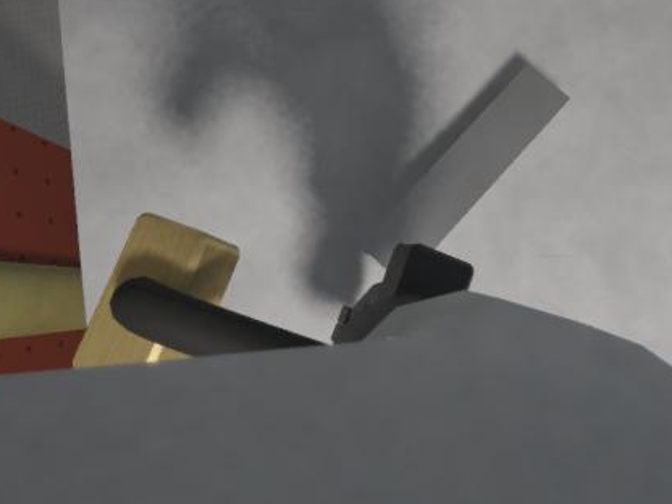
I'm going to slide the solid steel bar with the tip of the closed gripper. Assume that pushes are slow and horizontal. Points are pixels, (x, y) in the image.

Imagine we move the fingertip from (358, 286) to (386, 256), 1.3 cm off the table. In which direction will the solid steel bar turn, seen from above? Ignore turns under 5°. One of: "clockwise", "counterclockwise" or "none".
none
